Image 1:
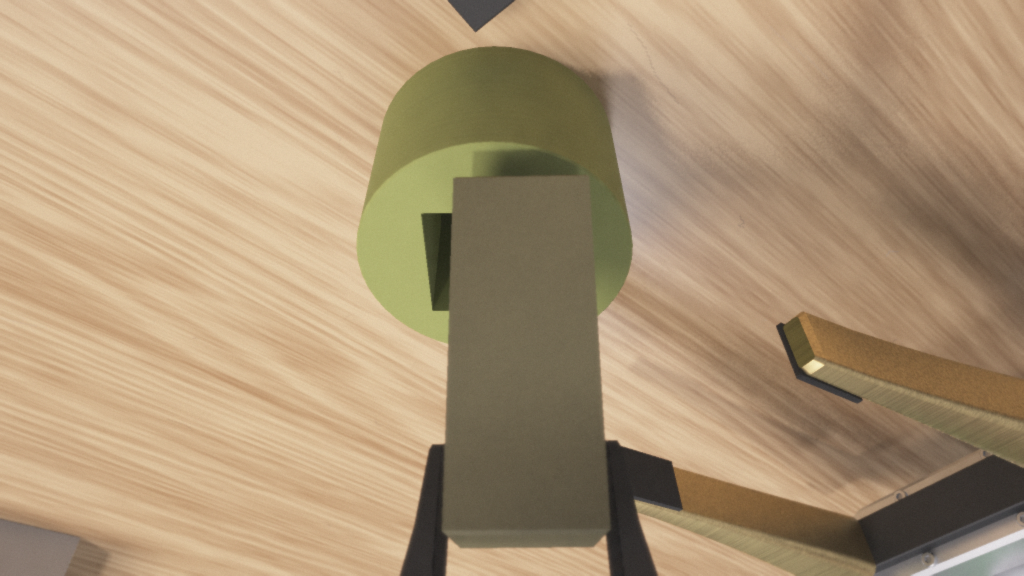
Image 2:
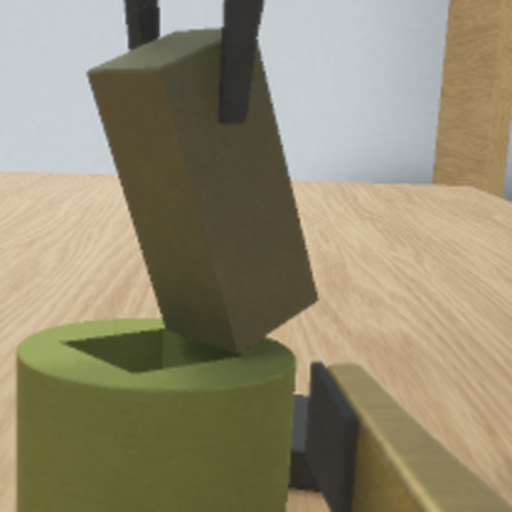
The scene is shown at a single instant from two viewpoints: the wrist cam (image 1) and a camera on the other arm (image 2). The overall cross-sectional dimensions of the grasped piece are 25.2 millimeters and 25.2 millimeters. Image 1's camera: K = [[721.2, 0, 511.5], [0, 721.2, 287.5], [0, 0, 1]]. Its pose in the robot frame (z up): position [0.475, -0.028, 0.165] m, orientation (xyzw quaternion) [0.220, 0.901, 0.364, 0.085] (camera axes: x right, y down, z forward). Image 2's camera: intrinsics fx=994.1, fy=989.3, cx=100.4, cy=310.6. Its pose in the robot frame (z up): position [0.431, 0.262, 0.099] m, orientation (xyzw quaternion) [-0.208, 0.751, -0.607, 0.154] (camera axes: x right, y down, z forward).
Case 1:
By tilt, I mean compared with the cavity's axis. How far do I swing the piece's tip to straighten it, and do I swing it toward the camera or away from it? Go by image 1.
22°, away from the camera

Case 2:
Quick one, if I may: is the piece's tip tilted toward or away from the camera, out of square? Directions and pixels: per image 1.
Toward

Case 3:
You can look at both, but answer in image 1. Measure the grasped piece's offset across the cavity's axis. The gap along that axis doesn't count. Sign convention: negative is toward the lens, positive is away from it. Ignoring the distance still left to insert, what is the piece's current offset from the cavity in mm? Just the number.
-21

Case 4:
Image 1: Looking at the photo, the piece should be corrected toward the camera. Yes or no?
No
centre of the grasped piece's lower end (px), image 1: [521, 209]
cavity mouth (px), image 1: [492, 264]
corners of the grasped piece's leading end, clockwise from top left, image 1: [456, 177], [585, 174], [577, 236], [466, 238]
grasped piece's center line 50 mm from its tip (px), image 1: [525, 458]
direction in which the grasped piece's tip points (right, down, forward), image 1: [-0.01, -0.91, 0.41]
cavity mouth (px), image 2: [150, 349]
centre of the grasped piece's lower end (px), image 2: [241, 317]
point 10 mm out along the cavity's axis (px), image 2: [151, 305]
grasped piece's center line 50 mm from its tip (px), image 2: [185, 111]
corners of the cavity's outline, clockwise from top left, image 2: [59, 342], [164, 328], [244, 356], [133, 374]
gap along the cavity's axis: 6 mm
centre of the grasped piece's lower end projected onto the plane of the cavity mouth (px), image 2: [239, 344]
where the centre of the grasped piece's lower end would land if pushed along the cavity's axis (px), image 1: [521, 190]
